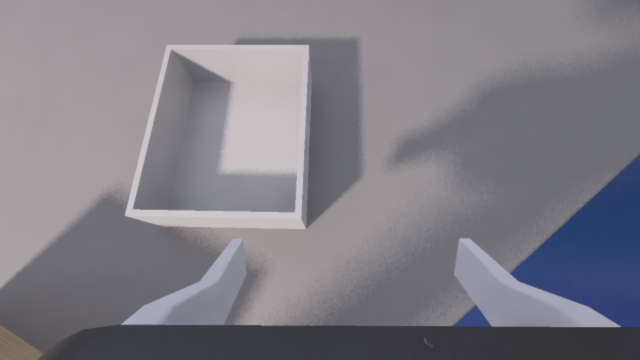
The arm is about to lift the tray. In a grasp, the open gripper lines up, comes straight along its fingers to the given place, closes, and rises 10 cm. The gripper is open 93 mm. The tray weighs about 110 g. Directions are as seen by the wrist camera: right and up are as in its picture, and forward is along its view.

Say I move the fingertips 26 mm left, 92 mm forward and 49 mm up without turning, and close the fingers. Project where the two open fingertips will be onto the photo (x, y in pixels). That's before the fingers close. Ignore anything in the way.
[242, 160] and [363, 159]

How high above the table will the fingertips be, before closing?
18 mm

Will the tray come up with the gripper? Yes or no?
Yes
